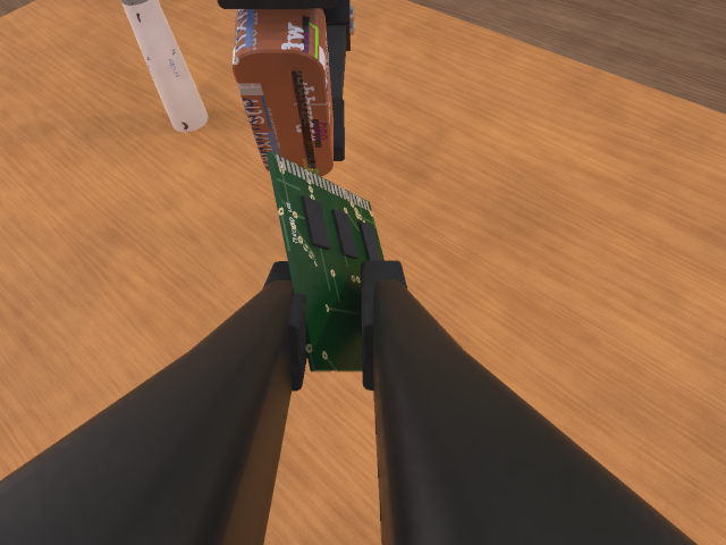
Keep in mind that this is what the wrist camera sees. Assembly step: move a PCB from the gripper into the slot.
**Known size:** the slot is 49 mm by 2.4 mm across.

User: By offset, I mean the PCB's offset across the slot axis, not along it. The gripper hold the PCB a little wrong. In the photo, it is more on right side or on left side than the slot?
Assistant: Right side
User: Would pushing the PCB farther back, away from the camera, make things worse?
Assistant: Yes
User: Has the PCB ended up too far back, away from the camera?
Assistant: Yes
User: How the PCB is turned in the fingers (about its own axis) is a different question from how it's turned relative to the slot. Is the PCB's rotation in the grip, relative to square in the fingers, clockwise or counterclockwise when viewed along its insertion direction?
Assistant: Counterclockwise
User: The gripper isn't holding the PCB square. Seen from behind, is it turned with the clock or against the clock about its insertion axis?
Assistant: It's turned against the clock.
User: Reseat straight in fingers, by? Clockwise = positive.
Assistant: +31°
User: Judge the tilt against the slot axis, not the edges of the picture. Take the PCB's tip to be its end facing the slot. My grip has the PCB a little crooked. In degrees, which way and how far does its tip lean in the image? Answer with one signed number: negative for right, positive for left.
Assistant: 12°
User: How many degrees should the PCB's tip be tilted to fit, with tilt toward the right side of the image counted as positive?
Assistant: 12°
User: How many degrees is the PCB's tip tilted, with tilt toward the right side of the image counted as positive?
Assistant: -12°
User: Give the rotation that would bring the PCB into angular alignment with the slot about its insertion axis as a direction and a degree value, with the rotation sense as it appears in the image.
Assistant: clockwise 31 deg
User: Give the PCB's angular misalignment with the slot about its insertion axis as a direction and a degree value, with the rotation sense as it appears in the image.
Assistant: anticlockwise 31 deg
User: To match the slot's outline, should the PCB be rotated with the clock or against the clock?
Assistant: with
